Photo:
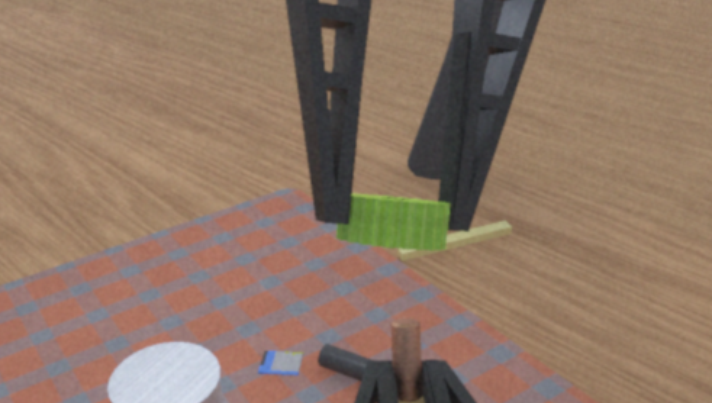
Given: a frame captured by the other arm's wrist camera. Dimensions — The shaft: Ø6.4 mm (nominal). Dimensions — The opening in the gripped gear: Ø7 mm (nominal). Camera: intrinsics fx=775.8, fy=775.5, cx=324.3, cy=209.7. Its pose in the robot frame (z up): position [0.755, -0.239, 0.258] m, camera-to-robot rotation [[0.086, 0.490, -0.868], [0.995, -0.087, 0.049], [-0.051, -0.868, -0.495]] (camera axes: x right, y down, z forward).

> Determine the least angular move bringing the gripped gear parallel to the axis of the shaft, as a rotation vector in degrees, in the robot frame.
[8, 2, 3]
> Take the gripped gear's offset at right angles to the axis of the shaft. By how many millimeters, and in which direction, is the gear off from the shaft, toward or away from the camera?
4.8 mm away from the camera
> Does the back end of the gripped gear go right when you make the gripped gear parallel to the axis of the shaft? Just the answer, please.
no
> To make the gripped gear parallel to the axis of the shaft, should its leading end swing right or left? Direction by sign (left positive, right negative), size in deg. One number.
-8
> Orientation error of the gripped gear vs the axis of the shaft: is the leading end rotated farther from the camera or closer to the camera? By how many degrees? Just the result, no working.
closer, 3°
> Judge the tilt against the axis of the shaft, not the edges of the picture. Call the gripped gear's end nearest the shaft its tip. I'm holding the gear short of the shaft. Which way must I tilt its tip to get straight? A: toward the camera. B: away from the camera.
B
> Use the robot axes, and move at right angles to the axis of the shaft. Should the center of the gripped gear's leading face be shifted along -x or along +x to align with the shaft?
+x
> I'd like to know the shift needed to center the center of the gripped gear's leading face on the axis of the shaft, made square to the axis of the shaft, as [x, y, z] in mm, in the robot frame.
[4.7, 1.8, 2.0]
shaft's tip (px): (405, 321)
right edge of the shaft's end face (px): (417, 320)
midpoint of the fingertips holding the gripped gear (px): (394, 226)
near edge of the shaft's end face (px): (405, 324)
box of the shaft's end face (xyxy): [393, 318, 417, 324]
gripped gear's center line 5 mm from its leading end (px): (392, 220)
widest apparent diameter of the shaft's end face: 24 px
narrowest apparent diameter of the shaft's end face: 6 px
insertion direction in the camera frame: [0.05, 0.99, 0.10]
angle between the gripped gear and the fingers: 0°
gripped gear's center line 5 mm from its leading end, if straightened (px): (389, 220)
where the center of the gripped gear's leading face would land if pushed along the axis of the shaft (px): (393, 316)
